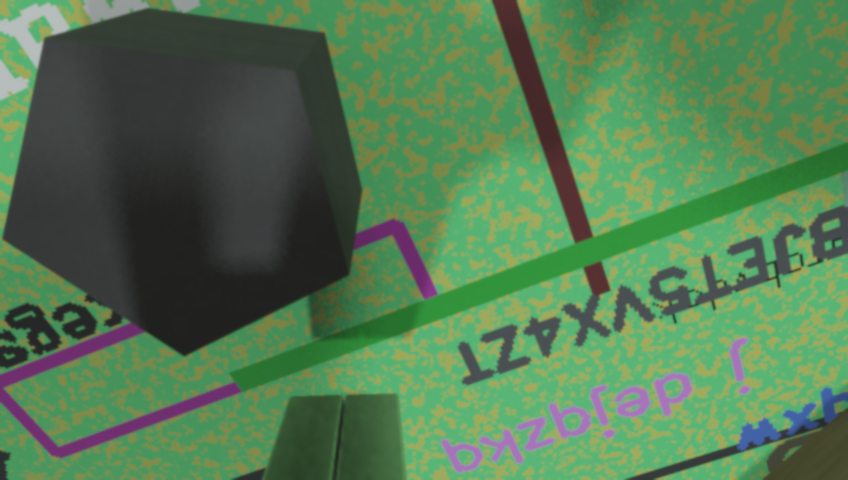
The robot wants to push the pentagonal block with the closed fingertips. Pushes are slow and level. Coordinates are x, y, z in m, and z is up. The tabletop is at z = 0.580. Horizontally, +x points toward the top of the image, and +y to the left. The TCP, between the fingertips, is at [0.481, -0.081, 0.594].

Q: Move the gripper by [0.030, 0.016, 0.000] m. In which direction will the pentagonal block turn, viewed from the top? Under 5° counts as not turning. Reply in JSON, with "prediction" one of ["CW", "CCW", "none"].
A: {"prediction": "CW"}

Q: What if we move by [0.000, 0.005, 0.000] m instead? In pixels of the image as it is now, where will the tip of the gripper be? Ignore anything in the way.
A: [313, 422]

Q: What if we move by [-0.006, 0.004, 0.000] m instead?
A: [324, 451]
